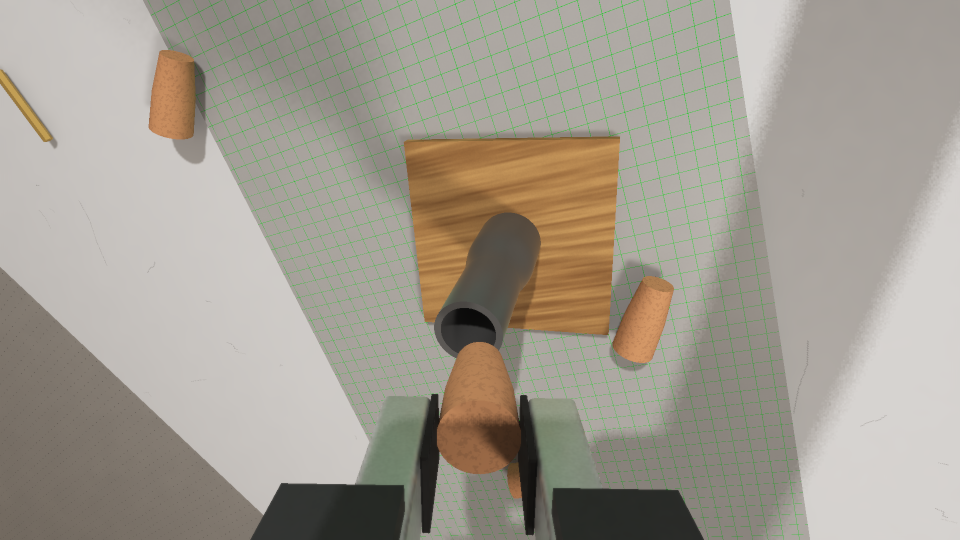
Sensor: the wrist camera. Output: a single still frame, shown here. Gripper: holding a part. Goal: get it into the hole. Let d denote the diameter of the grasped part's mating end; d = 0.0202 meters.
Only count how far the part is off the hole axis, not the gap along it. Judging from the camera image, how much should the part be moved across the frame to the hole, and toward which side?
7.8 mm toward the left

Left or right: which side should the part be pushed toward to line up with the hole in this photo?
left

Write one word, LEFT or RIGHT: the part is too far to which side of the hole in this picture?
RIGHT

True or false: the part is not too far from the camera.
True

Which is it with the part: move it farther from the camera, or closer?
Move it farther from the camera, 6.5 mm.

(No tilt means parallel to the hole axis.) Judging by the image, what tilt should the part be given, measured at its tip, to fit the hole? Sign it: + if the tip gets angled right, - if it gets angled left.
9°

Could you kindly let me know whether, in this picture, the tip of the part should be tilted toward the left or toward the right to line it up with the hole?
The tip should be tilted toward the right.

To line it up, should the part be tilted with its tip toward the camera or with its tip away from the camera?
Tilt it 13° with its tip toward the camera.
